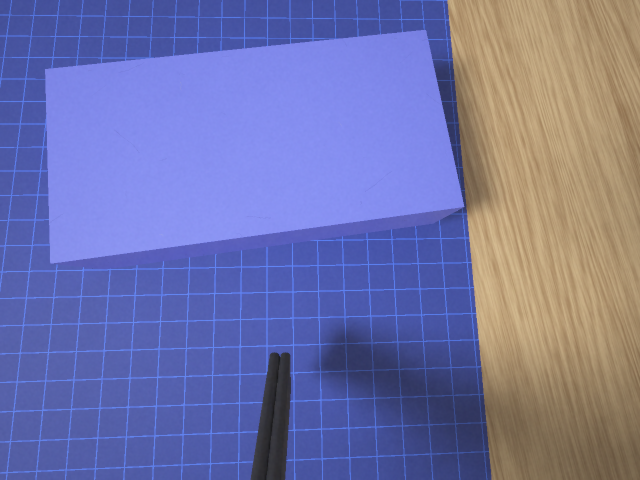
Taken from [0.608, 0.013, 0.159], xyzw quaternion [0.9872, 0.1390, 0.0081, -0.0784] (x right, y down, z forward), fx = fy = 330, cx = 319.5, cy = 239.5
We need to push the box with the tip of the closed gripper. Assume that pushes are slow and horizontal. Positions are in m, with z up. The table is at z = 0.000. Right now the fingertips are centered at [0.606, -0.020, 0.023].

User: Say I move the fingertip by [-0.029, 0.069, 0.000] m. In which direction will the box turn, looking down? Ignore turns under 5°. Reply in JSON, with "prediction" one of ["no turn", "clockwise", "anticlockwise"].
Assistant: {"prediction": "no turn"}

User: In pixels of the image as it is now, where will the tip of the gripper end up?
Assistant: [263, 190]

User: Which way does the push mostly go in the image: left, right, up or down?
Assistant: up

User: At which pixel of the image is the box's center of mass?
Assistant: [258, 154]

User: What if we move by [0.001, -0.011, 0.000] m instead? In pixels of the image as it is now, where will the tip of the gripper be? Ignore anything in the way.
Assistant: [273, 402]

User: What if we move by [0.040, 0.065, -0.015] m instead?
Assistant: [405, 248]

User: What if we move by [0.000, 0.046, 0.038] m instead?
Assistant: [314, 250]

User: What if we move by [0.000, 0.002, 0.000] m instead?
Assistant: [282, 367]
